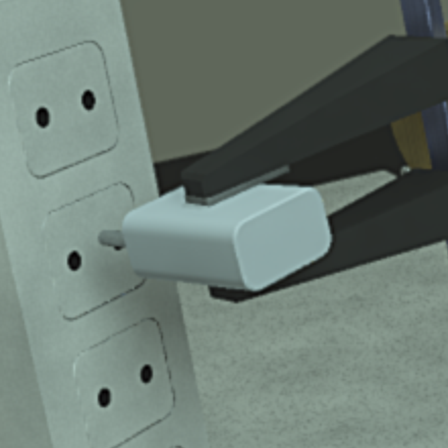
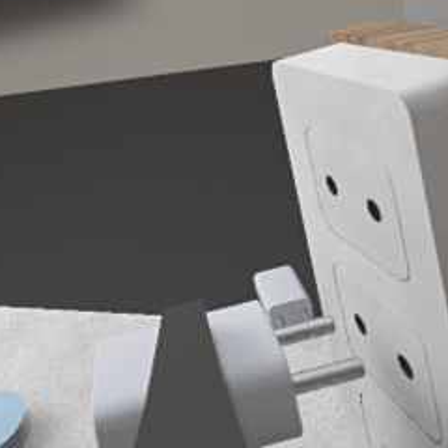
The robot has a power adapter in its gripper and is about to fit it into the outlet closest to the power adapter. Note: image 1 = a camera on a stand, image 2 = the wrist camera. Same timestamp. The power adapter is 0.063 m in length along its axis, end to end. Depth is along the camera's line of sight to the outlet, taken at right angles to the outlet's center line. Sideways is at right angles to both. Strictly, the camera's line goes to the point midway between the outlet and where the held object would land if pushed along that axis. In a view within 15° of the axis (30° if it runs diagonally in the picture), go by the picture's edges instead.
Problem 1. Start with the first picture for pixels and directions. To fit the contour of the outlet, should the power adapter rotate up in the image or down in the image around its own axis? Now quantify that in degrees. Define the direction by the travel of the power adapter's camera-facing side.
4 degrees up
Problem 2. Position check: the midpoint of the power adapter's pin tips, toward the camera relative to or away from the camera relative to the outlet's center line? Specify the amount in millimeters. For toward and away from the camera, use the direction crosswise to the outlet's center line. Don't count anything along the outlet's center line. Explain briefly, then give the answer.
The first picture: tip at (129, 225), outlet at (96, 250)
The second picture: tip at (347, 343), outlet at (381, 344)
Let g be the gap along the axis, d the offset away from the first picture's camera, and s the offset downward in the first picture
s ≈ -7.3 mm
In the first picture it looks 8.8 mm out along the axis: 0.74 g + 0.67 d + 0.01 s = 8.8
In the second picture it looks 7.7 mm out along the axis: 0.92 g - 0.2 d + 0.33 s = 7.7
Solving: g = 11.2 mm, d = 0.9 mm
Final answer: 0.9 mm away
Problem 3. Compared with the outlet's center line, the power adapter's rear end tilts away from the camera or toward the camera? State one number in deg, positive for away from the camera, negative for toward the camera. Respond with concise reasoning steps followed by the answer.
Tip at (129, 225)
50 mm back along its center line: (249, 235)
If it were straight, that would be at (273, 227)
The difference has a component of 20.8 px toward the camera
At about 2.3 px/mm, that's 20.8 / 2.3 = 9.0 mm
Its rear end leans asin(9.0 / 50) = 10° that way, so its tip points away from the camera
Final answer: -10
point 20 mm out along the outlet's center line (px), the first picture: (151, 251)
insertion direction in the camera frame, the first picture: [-0.86, -0.05, 0.51]
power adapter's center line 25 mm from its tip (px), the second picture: (251, 368)
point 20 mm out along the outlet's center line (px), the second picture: (315, 373)
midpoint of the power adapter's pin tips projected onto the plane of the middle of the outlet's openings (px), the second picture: (384, 327)
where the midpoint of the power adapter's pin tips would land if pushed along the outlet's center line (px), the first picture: (98, 224)
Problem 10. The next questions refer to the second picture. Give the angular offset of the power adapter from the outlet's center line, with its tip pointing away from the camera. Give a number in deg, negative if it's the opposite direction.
-8
